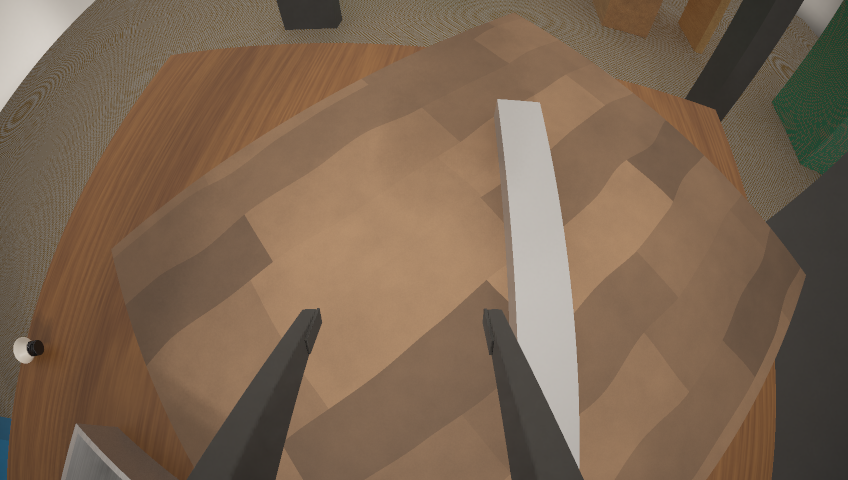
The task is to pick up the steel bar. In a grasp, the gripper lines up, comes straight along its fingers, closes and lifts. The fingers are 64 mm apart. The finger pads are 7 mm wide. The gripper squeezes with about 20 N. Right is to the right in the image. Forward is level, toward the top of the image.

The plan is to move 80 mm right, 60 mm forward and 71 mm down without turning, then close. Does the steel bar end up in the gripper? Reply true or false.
true

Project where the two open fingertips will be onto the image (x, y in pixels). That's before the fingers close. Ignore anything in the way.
(487, 249) and (580, 248)

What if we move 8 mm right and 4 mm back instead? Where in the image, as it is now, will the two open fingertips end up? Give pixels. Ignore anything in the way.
(341, 324) and (504, 323)

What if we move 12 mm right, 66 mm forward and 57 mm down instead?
(376, 231) and (483, 230)
